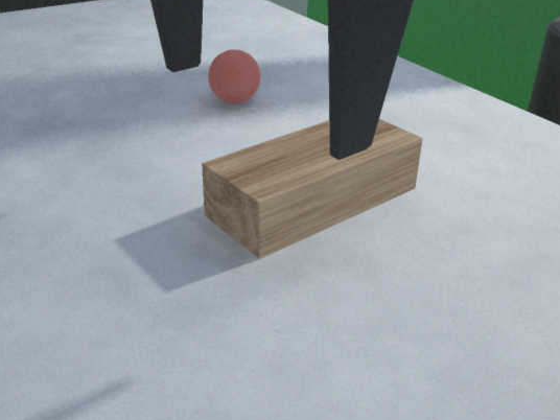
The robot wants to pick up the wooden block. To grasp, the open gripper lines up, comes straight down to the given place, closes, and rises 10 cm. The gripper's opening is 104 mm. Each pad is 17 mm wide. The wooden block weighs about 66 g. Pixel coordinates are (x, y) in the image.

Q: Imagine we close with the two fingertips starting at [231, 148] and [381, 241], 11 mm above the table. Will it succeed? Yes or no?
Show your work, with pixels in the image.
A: Way in: clear.
The fingers overlap it by 17 mm from their tips.
Width at the pads: 41 mm
Once gripped, the pads press on it head-on.
Weight: about 66 g
Center of mass: [314, 176], 11 mm horizontally from the middle of where it's gripped
The pads can hold that.
Answer: Yes
